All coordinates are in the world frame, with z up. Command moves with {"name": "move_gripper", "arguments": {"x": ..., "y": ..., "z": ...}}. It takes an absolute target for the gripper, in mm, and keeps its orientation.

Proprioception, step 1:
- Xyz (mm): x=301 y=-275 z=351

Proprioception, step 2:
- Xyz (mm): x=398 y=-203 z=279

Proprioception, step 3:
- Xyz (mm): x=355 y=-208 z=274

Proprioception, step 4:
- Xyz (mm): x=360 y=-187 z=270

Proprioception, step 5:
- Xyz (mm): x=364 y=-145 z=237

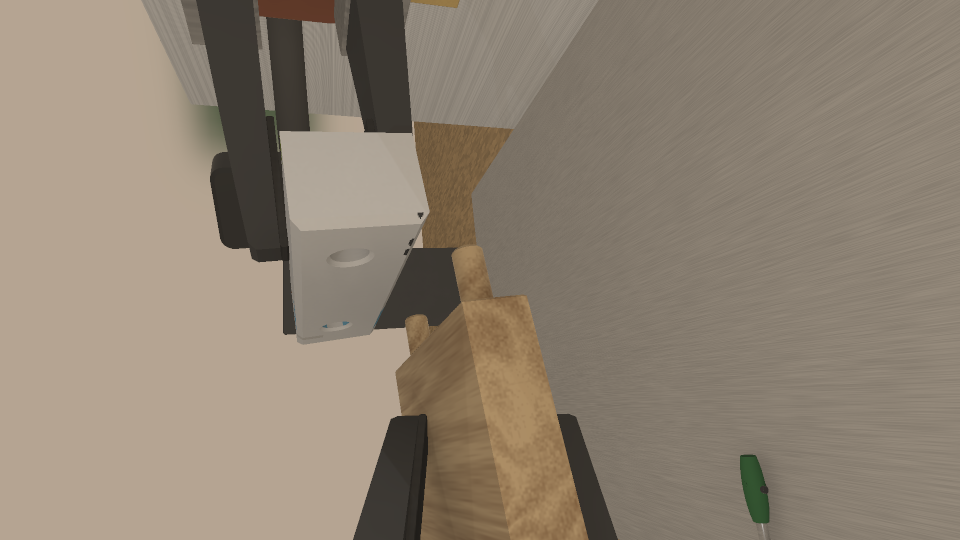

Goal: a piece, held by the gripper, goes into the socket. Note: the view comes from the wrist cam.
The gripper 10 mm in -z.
{"name": "move_gripper", "arguments": {"x": 364, "y": -145, "z": 227}}
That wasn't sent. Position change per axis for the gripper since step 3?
x=9 y=63 z=-37
